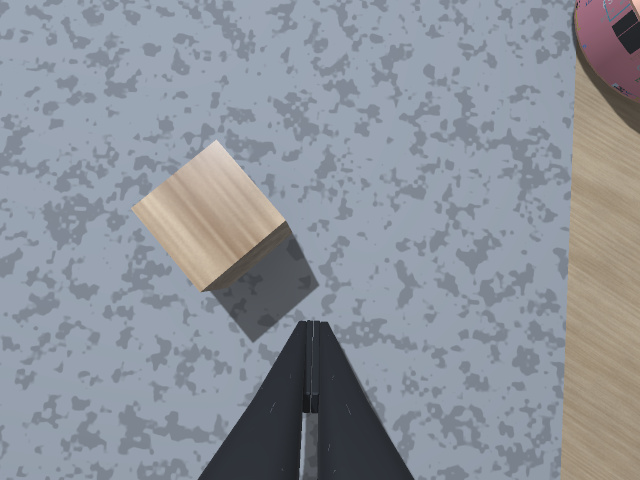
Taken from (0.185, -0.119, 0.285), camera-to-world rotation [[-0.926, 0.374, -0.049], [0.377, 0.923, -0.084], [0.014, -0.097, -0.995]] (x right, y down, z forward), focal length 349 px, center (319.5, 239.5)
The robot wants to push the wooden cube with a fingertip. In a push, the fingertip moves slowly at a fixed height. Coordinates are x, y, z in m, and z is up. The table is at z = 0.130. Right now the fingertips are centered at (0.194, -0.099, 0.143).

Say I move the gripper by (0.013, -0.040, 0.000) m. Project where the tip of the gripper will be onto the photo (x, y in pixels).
(246, 247)

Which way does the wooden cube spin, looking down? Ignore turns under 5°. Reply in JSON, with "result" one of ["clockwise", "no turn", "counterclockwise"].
{"result": "no turn"}
